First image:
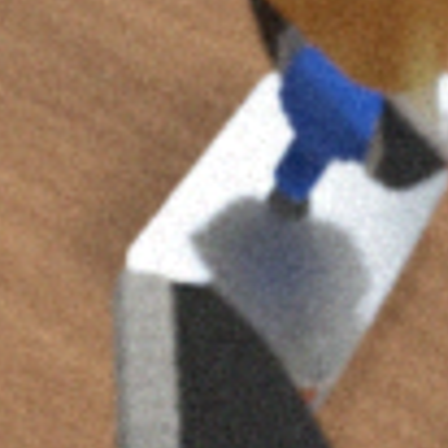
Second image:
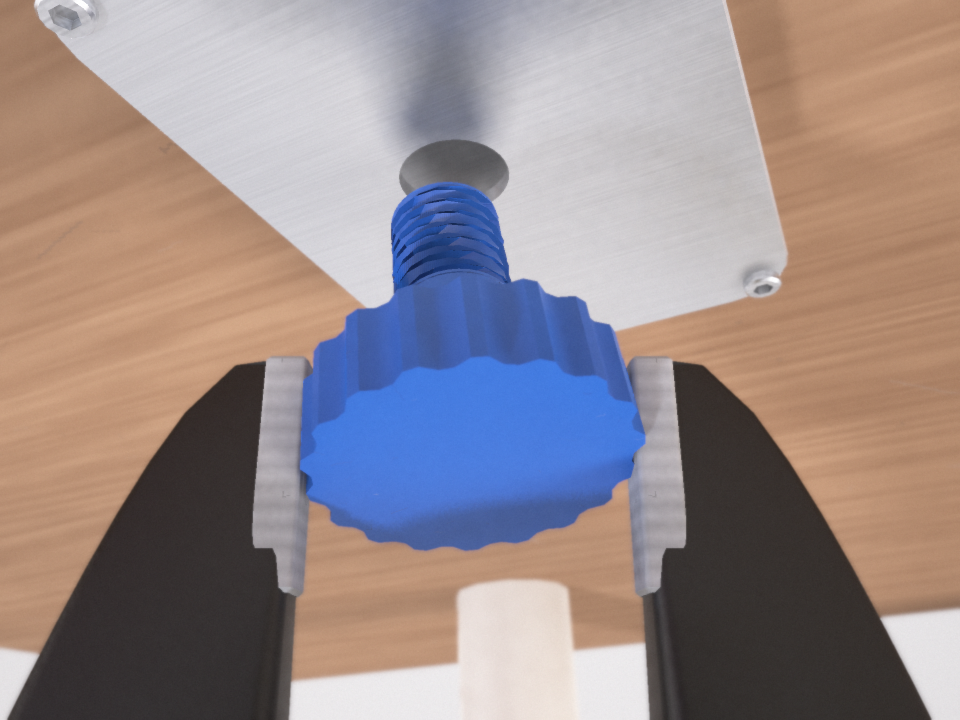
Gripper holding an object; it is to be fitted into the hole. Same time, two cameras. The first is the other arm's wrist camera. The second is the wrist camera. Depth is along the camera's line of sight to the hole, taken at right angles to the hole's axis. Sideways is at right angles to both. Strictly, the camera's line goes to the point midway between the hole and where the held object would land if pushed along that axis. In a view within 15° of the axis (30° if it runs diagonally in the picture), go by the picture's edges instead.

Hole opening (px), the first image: (289, 199)
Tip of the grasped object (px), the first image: (291, 180)
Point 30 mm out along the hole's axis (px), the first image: (309, 140)
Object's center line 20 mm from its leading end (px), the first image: (318, 139)
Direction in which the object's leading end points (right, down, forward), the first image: [-0.20, 0.55, 0.81]
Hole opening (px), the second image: (454, 178)
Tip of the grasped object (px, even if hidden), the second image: (444, 223)
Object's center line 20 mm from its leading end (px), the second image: (457, 325)
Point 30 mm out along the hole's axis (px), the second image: (461, 356)
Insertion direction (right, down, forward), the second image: [-0.04, -0.89, 0.46]
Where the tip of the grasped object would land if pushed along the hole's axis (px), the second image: (443, 178)
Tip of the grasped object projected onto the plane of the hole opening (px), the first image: (286, 196)
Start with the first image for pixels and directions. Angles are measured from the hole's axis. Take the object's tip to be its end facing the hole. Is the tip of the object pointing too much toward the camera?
Yes
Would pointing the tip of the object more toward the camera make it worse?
Yes
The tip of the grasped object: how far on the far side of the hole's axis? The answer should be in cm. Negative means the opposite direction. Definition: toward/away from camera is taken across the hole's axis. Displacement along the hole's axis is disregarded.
+0.10
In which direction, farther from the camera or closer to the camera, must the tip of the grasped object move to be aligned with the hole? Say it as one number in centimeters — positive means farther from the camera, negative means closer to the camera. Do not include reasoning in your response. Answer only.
-0.10
